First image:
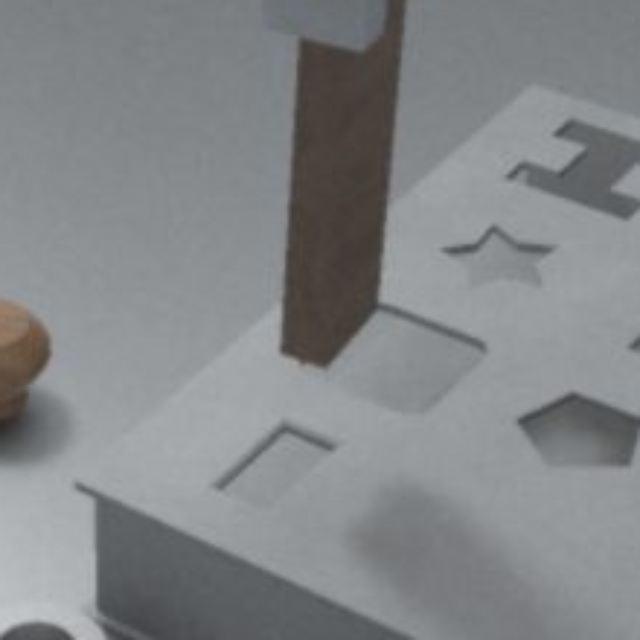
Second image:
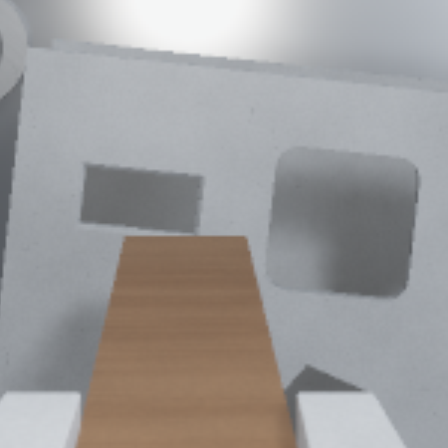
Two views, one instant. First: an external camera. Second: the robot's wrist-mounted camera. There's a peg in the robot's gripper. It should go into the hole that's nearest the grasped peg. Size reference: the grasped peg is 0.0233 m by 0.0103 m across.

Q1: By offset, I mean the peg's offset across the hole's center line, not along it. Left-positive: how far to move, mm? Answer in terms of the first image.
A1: 9.3 mm
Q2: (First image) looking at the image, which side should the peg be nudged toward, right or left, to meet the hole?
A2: left
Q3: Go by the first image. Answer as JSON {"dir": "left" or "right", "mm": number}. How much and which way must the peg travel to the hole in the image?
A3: {"dir": "left", "mm": 9.3}
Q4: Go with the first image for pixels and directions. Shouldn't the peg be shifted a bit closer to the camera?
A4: Yes
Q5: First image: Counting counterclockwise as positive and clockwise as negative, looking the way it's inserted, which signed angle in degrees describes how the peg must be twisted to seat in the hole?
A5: -6°
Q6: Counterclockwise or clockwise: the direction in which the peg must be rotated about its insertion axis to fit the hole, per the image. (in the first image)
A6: clockwise
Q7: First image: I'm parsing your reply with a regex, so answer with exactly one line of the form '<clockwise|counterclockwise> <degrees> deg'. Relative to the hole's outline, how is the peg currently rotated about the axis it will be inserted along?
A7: counterclockwise 6 deg
